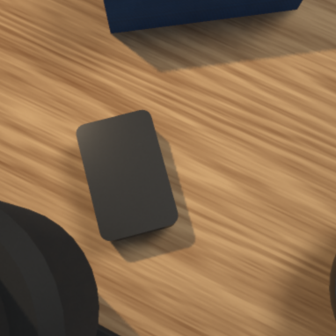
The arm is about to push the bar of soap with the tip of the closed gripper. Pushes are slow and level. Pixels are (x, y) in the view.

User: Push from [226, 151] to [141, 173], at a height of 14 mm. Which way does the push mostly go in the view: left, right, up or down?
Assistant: left

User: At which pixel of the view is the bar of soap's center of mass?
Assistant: [127, 177]

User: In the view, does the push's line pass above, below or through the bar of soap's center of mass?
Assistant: Through it

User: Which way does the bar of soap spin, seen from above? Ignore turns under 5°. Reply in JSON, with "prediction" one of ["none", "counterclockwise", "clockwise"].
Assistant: {"prediction": "none"}
